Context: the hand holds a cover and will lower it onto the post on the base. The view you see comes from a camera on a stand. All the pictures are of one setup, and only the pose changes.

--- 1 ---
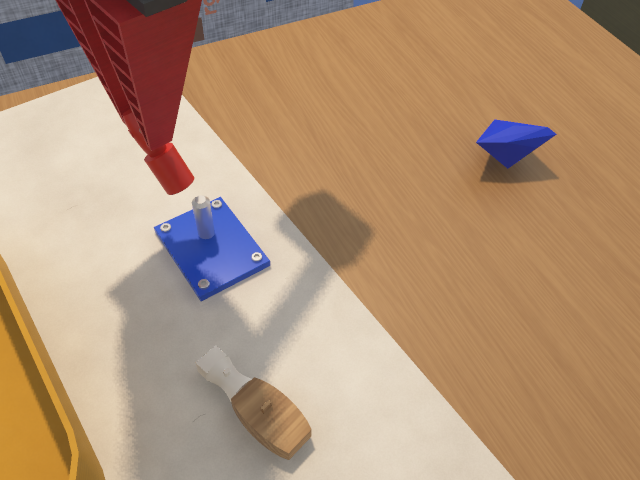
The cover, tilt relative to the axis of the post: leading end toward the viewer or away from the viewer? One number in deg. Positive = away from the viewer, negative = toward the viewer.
-24
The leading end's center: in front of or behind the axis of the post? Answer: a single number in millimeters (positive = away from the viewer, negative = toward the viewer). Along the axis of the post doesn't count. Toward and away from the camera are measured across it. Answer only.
6
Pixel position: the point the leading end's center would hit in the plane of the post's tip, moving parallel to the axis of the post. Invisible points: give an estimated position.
(182, 195)

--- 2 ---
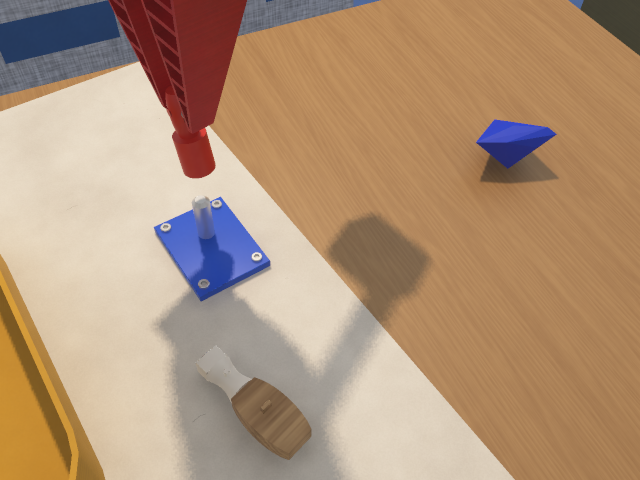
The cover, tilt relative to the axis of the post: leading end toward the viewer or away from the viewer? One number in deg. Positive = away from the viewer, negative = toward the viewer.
-8
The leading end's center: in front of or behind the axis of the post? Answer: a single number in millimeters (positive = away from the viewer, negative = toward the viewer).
1
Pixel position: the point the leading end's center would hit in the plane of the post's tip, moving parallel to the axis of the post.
(204, 197)

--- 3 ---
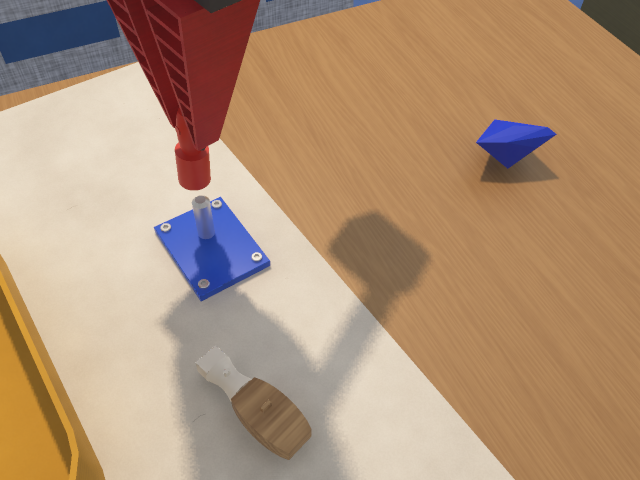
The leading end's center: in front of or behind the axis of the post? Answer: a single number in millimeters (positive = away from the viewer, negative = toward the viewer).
4
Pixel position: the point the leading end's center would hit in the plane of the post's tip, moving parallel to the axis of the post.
(197, 194)
